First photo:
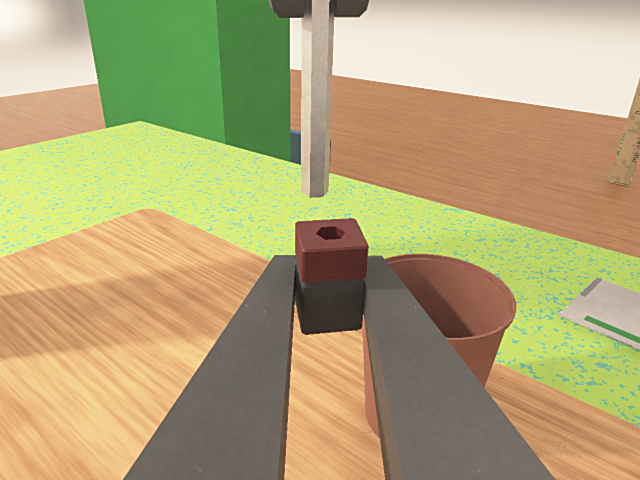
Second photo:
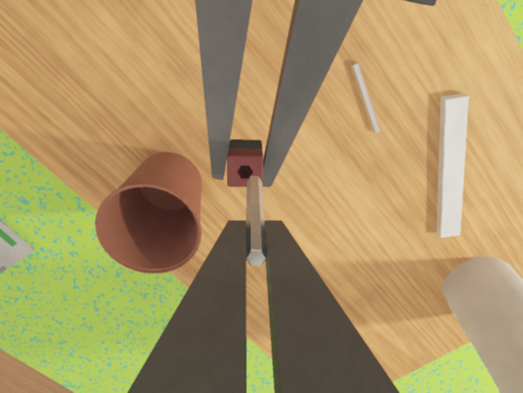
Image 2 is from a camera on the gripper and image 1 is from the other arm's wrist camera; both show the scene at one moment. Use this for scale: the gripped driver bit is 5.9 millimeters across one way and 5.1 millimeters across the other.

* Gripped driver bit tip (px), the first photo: x=314, y=193
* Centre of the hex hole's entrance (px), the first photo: x=330, y=232
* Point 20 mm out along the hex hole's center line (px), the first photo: x=333, y=146
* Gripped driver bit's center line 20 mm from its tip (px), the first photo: x=316, y=97
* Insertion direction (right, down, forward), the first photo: [-0.02, 0.87, 0.50]
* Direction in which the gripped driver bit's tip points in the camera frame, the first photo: [-0.02, 0.87, 0.50]
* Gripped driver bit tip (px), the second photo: x=254, y=181
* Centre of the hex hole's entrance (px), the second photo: x=245, y=172
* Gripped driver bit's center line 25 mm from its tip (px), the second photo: x=255, y=211
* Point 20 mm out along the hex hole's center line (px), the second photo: x=244, y=192
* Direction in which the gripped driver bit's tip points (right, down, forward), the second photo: [-0.02, -0.42, 0.91]
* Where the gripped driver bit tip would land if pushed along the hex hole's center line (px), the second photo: x=254, y=172
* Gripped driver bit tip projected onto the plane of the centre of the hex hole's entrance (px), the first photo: x=314, y=233
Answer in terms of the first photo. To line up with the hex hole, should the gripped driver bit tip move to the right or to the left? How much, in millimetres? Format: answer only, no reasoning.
3.6 mm right
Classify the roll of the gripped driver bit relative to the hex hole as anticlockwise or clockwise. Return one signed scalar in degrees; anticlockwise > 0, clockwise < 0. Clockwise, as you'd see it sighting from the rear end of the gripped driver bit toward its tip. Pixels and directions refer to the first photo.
0
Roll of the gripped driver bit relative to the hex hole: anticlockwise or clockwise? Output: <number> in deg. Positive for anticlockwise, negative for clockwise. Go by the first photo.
0
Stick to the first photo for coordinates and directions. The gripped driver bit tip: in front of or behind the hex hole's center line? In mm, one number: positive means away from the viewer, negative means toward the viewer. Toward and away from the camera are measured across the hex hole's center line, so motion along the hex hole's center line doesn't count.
-0.5
